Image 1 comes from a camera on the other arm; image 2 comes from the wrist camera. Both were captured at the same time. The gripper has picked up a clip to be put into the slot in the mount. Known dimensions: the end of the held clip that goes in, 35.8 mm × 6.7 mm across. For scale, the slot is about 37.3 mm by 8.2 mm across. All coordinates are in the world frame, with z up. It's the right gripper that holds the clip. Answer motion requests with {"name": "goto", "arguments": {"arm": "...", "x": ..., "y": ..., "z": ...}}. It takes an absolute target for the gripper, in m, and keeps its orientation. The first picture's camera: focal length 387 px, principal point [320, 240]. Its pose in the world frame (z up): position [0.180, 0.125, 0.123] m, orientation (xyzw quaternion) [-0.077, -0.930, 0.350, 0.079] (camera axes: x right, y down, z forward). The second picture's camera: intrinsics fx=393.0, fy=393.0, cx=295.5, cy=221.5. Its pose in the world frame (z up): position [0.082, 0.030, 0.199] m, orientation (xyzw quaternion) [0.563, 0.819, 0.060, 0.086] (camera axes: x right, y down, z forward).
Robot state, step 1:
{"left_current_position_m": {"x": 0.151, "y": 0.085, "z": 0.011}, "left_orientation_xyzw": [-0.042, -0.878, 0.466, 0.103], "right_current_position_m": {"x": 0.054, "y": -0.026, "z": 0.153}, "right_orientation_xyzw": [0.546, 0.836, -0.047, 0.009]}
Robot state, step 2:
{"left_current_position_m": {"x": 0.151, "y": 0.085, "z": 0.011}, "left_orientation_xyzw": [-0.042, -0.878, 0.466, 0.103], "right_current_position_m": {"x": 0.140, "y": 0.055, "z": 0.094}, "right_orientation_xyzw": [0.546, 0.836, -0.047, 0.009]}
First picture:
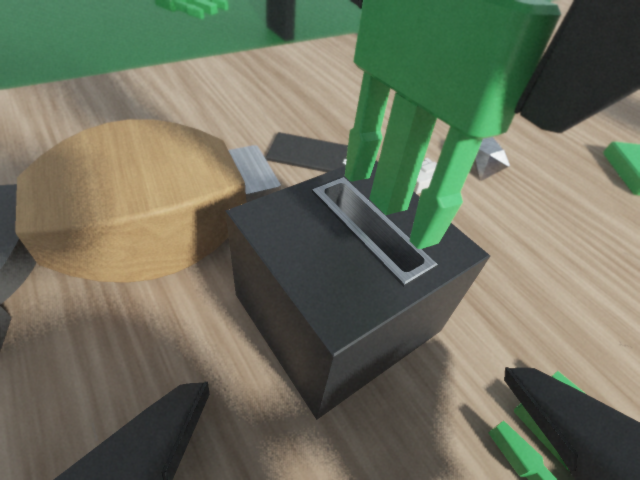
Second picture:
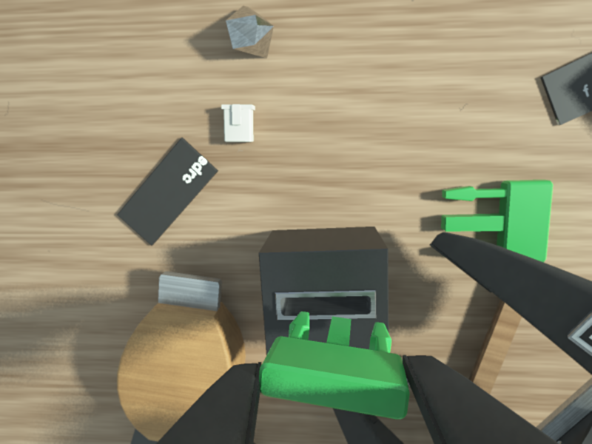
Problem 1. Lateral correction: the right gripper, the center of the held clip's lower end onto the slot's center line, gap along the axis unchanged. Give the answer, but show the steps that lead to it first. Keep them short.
Now at {"x": 0.140, "y": 0.055, "z": 0.094}
Move by {"x": 0.000, "y": -0.006, "z": 0.000}
x: 0.140 + 0.000 = 0.140
y: 0.055 - 0.006 = 0.049
z: 0.094 + 0.000 = 0.094
So: {"name": "goto", "arguments": {"arm": "right", "x": 0.140, "y": 0.049, "z": 0.094}}

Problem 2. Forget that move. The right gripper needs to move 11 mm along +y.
{"name": "goto", "arguments": {"arm": "right", "x": 0.140, "y": 0.066, "z": 0.094}}

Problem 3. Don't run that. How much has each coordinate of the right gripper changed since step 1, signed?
{"x": 0.086, "y": 0.081, "z": -0.059}
